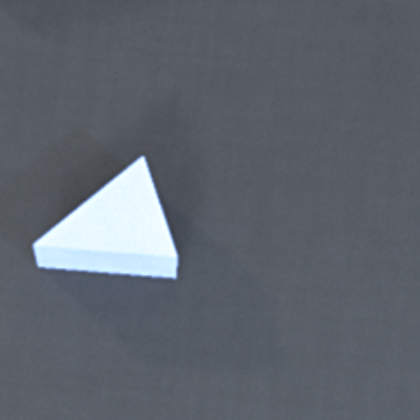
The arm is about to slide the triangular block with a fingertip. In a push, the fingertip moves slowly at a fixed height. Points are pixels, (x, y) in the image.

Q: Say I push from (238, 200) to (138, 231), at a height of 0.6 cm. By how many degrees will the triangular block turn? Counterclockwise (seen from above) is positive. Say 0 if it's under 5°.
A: 0
